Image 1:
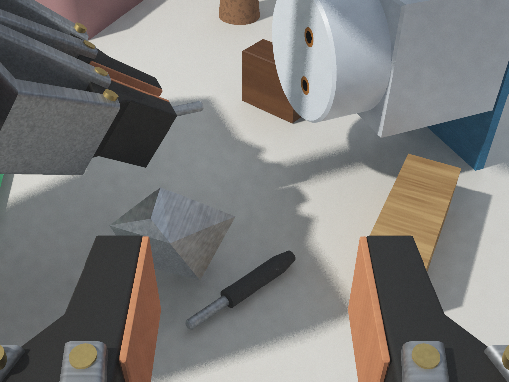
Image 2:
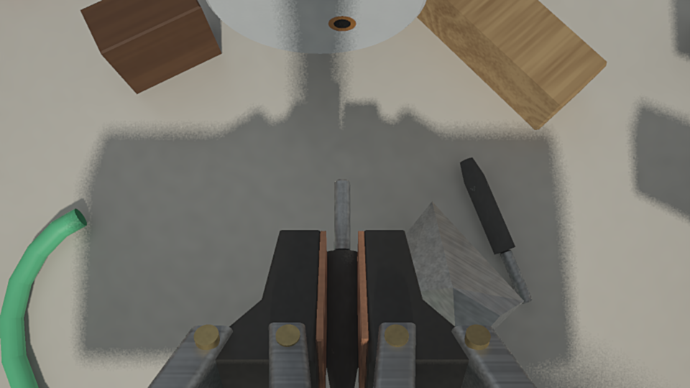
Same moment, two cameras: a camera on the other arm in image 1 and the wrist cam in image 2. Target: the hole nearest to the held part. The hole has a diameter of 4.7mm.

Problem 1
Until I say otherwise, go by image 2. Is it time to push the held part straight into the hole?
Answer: Yes. It's lined up and straight, so slide it straight in.
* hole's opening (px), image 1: x=305, y=85
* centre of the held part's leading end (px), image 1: x=202, y=105
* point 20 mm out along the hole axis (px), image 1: x=259, y=94
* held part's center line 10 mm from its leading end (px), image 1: x=177, y=111
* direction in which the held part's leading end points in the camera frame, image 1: [0.92, -0.24, 0.30]
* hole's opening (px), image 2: x=342, y=23
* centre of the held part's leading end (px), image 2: x=342, y=180
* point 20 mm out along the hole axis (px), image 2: x=342, y=91
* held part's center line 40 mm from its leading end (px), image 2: x=342, y=345
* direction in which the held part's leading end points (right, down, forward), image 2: [0.00, -0.97, 0.24]
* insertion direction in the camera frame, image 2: [0.00, -0.97, 0.24]
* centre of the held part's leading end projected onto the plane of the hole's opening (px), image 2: x=342, y=23
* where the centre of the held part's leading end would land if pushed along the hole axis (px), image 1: x=305, y=84
